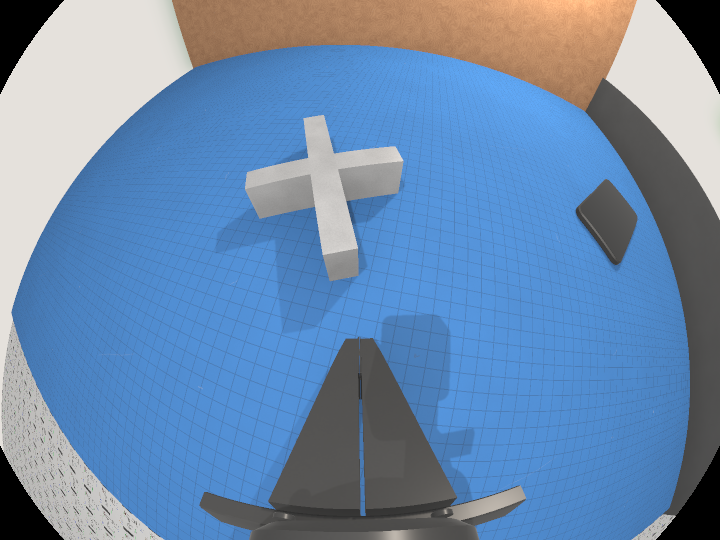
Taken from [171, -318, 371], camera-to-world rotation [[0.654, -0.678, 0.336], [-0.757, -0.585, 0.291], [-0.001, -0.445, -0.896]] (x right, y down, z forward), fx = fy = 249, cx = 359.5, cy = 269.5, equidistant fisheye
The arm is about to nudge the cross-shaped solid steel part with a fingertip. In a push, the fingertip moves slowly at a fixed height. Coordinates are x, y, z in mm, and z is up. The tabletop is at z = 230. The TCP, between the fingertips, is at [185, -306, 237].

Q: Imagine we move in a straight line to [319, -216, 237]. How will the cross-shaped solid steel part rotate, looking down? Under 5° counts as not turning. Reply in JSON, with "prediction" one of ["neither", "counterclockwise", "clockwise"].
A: {"prediction": "counterclockwise"}
